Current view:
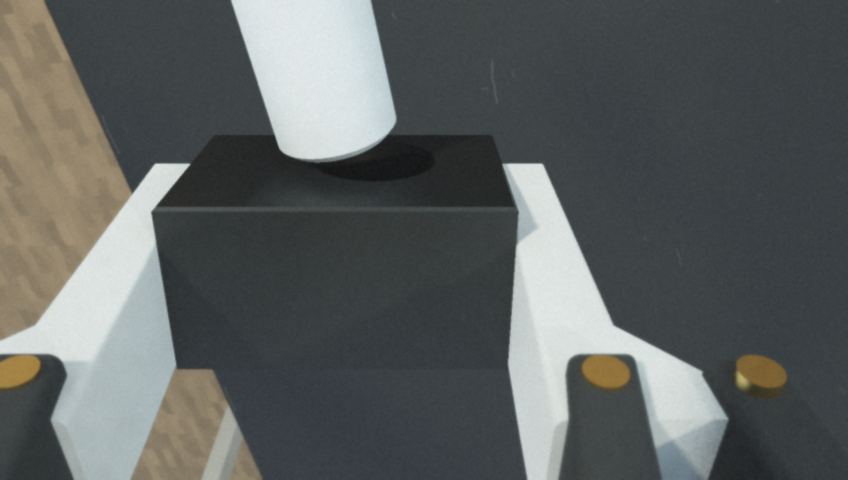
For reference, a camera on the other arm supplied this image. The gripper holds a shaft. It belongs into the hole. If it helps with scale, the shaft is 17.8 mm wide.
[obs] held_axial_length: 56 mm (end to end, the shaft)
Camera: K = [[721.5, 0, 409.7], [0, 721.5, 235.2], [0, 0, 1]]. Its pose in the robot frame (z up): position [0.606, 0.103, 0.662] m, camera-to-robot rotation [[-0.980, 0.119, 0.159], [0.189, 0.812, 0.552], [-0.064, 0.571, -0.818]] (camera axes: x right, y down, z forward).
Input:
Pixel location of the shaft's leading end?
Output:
[339, 136]
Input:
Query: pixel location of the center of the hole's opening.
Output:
[375, 159]
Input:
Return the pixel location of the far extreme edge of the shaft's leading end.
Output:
[338, 116]
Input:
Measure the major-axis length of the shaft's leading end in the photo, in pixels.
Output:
102
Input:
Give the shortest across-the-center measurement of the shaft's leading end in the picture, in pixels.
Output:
42
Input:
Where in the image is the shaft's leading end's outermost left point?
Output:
[289, 147]
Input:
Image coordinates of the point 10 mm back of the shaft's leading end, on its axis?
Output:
[321, 73]
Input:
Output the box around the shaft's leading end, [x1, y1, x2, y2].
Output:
[289, 113, 388, 162]
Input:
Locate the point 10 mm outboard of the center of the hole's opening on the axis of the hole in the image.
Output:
[373, 94]
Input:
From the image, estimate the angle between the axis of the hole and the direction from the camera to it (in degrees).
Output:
71
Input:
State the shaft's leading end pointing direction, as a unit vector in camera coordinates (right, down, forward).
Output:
[0.19, 0.82, 0.54]
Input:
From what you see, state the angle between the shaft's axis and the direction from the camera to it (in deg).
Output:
66
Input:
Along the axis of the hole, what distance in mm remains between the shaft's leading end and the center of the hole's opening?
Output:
3.8 mm
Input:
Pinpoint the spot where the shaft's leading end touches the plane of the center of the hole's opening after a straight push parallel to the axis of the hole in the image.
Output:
[340, 161]
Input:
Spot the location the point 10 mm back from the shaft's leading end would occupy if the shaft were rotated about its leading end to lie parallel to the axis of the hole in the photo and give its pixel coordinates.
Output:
[336, 69]
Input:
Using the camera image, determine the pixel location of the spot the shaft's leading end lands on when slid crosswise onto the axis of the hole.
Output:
[374, 135]
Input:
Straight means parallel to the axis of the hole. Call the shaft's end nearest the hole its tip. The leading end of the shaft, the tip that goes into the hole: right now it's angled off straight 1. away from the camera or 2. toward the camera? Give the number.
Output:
1
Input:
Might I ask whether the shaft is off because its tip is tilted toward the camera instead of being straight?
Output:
No
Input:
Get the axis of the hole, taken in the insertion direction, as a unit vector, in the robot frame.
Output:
[0.18, 0.97, 0.17]
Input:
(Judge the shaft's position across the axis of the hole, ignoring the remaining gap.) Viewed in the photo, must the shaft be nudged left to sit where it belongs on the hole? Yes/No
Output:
No
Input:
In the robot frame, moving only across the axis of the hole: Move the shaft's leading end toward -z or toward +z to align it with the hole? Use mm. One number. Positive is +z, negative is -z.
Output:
-0.9
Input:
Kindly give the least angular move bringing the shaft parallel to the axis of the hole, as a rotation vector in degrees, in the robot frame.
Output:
[9, 0, -10]
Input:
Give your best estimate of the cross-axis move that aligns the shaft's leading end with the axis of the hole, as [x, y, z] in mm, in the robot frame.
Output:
[-5.1, 1.1, -0.9]
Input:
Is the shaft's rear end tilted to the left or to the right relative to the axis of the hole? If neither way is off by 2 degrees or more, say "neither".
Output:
Left
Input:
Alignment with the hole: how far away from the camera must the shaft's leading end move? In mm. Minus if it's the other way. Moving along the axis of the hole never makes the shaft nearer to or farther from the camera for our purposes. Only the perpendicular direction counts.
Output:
0.2
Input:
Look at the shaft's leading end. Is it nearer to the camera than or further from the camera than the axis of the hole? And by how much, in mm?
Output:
0.2 mm nearer
